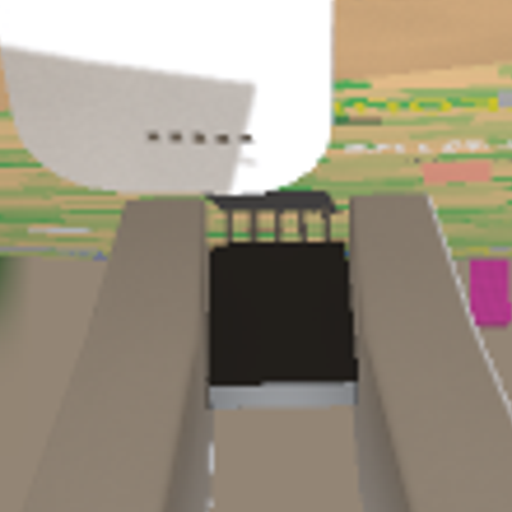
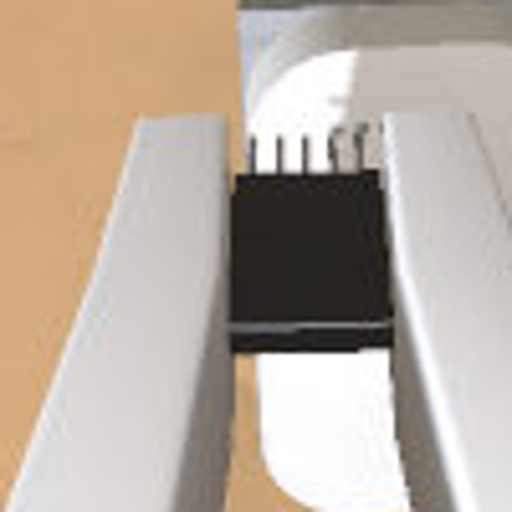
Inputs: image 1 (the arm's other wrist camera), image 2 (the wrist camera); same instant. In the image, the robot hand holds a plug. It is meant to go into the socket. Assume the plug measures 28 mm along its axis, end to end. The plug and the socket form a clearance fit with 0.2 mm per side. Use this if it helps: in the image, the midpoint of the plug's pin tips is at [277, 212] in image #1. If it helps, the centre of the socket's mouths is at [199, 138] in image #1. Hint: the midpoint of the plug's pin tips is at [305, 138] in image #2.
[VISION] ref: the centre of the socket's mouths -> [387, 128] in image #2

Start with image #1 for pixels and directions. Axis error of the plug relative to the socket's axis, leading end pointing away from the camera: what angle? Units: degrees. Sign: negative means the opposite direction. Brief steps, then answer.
Leading end at [277, 212]
20 mm back along its center line: [281, 337]
If it were straight, that would be at [271, 364]
The difference has a component of 24.6 px toward the camera
At about 6.01 px/mm, that's 24.6 / 6.01 = 4.1 mm
Its back end leans asin(4.1 / 20) = 12° that way, so its leading end points away from the camera
Answer: 12

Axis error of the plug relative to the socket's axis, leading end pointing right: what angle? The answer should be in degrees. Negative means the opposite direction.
-2

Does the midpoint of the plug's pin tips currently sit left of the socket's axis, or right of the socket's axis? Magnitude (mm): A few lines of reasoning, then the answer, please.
Leading end at [277, 212], socket at [199, 138]
Gap along the axis ≈ 7.8 mm
Pushed straight in, it lands at [279, 159]
Its miss has a component of 82.1 px right
Scale that way ≈ 9.14 px/mm
Offset = 82.1 / 9.14 = 9.0 mm
Answer: 9.0 mm right

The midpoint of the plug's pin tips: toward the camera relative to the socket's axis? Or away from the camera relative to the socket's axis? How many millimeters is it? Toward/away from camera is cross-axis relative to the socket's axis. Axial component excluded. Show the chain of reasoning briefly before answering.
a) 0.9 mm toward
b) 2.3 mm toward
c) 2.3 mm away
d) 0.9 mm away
Image #1: leading end at [277, 212], socket at [199, 138]
Image #2: leading end at [305, 138], socket at [387, 128]
Let g be the gap along the axis, d the offset away from image #1's camera, and s the offset to the right in image #1
s ≈ 9.0 mm
In image #1 it looks 7.0 mm out along the axis: 0.72 g + 0.7 d - 0.03 s = 7.0
In image #2 it looks -1.0 mm out along the axis: 0.44 g - 0.86 d - 0.27 s = -1.0
Solving: g = 7.8 mm, d = 2.3 mm
Answer: c
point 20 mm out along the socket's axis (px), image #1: [184, 281]
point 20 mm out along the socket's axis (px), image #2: [411, 220]
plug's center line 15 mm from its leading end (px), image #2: [308, 238]
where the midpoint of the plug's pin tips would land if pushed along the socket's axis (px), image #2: [300, 105]
